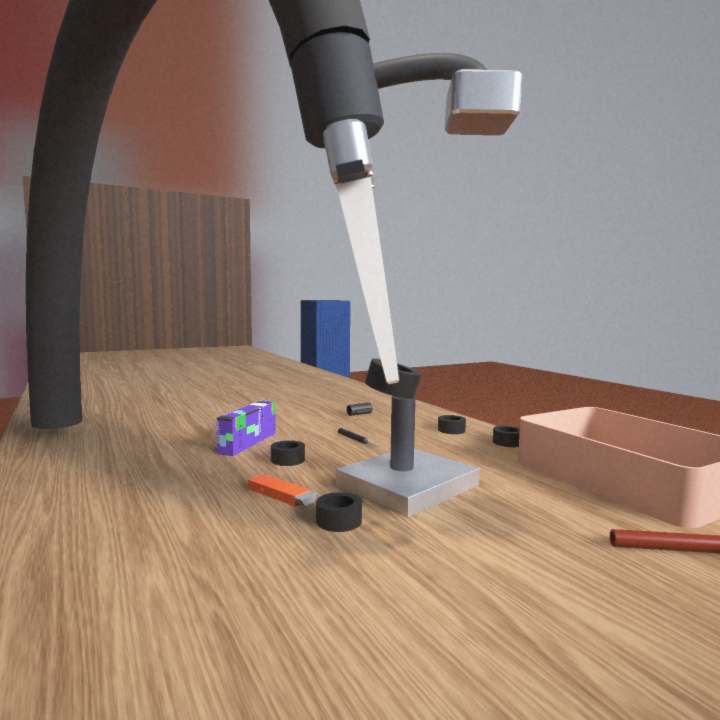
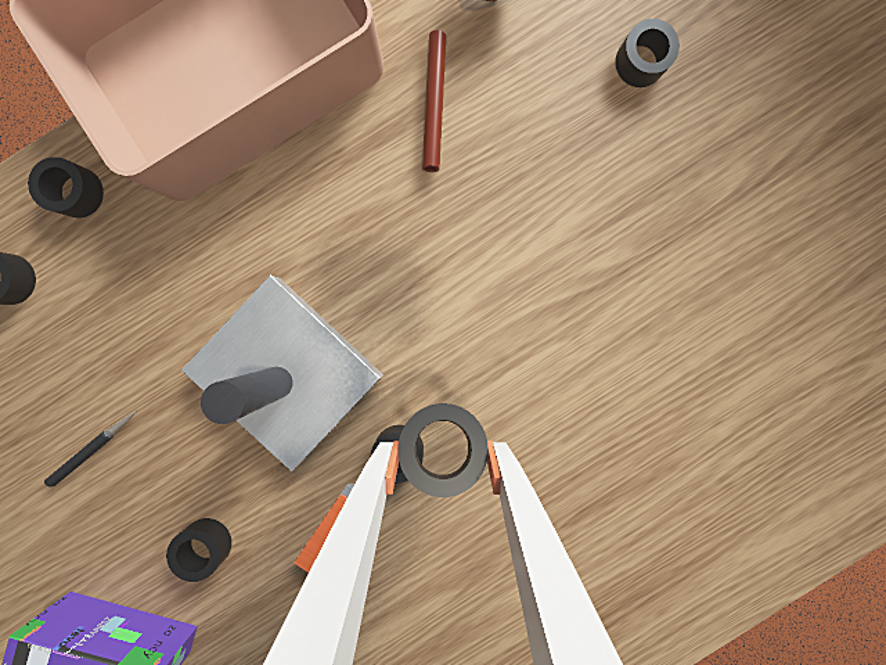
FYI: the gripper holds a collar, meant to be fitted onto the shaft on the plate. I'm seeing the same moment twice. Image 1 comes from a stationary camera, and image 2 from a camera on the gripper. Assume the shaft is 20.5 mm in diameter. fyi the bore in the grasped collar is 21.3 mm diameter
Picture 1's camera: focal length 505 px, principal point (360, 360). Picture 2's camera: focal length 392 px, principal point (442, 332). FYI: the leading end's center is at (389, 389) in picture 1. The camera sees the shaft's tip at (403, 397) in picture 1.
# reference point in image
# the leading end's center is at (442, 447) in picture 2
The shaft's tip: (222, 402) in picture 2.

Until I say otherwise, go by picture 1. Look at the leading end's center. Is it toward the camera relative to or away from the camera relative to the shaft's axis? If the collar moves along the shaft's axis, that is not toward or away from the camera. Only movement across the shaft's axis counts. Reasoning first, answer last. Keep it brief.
Picture 1: leading end at (389, 389), shaft at (403, 397)
Picture 2: leading end at (442, 447), shaft at (222, 402)
Let g be the gap along the axis, d the offset away from picture 1's camera, and s the offset to the right in picture 1
s ≈ -10.5 mm
In picture 1 it looks 4.6 mm out along the axis: 0.98 g + 0.2 d = 4.6
In picture 2 it looks -67.0 mm out along the axis: 0.51 g + 0.8 d - 0.32 s = -67.0
Solving: g = 26.0 mm, d = -104.5 mm
=> Toward
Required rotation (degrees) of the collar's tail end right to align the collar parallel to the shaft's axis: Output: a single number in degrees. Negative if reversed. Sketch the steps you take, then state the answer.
Leading end at (389, 389)
10 mm back along its center line: (393, 375)
If it were straight, that would be at (389, 374)
The difference has a component of 4.1 px right
At about 1.55 px/mm, that's 4.1 / 1.55 = 2.6 mm
Its tail end leans asin(2.6 / 10) = 15° that way, so its leading end points left
=> -15
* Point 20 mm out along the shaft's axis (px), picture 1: (404, 374)
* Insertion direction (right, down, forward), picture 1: [-0.01, 0.99, 0.13]
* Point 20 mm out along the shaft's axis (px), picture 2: (196, 412)
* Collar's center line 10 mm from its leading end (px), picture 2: (442, 448)
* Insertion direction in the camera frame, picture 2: [-0.01, -0.02, 1.00]
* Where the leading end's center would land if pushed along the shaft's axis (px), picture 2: (441, 429)
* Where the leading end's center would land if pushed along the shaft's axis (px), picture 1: (388, 429)
